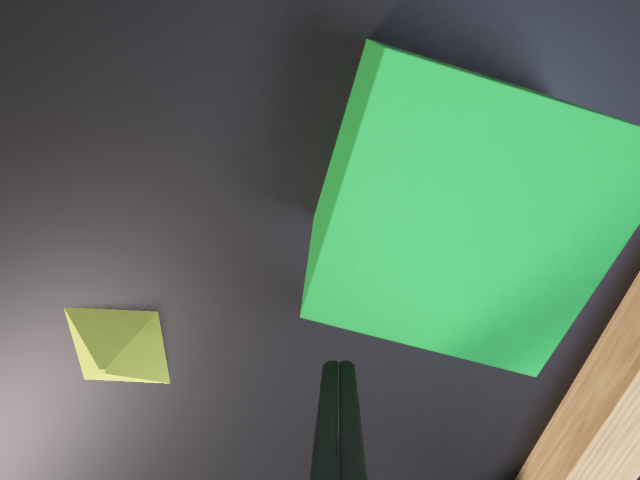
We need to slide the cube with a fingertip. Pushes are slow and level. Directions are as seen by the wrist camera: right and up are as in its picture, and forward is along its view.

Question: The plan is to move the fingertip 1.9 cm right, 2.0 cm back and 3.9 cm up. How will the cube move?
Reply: It slides along with almost no turn.

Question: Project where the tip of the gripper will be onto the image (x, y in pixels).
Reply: [405, 251]
